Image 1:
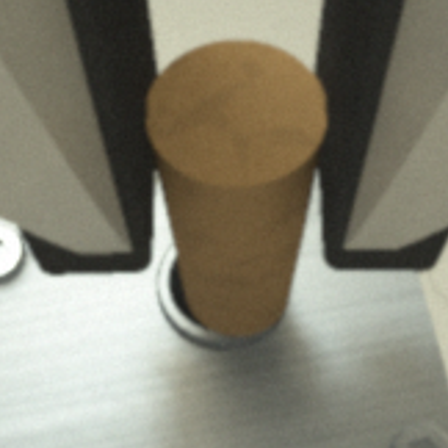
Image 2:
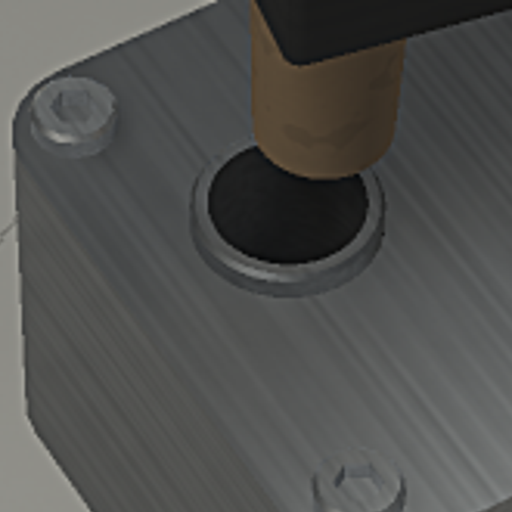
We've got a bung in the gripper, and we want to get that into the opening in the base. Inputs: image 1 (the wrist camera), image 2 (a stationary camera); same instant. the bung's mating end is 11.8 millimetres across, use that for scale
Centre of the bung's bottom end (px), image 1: (238, 287)
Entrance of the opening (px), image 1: (223, 279)
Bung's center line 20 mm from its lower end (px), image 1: (237, 192)
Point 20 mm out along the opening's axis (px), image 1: (218, 191)
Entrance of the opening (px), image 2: (287, 202)
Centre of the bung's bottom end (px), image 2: (323, 123)
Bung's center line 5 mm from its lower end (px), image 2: (326, 78)
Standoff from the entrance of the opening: 5.9 mm
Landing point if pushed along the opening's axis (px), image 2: (321, 175)
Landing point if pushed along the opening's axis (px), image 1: (238, 307)
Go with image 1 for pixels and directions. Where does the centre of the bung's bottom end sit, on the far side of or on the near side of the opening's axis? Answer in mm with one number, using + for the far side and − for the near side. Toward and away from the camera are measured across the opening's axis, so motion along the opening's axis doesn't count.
-3.4
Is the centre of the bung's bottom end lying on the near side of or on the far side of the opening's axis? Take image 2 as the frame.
Far side
